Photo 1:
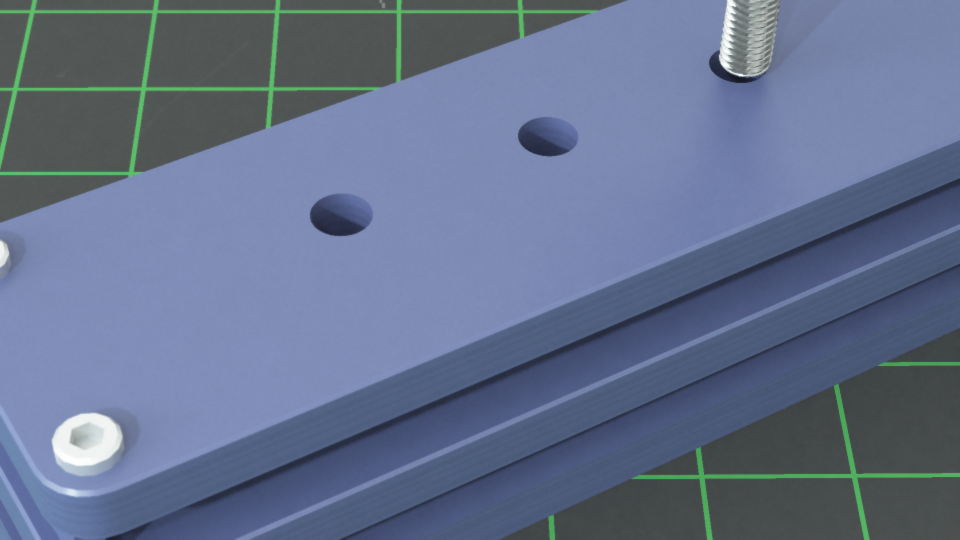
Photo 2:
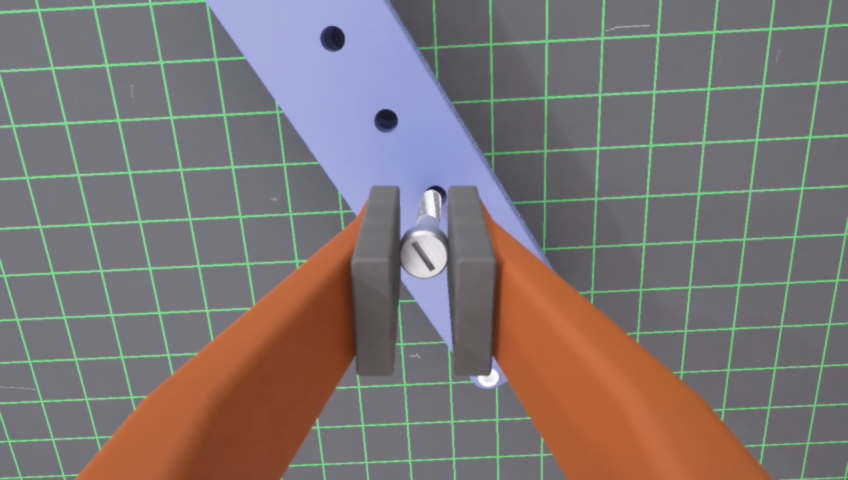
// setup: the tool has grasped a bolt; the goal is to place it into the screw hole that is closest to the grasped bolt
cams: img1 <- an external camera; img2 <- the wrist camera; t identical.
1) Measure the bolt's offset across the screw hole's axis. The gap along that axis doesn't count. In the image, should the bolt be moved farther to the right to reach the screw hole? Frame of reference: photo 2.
Yes

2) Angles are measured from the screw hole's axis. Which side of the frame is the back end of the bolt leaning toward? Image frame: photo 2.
Left

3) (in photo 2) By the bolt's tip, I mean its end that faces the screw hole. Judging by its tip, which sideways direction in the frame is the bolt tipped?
Right

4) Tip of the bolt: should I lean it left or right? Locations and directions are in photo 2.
Left.
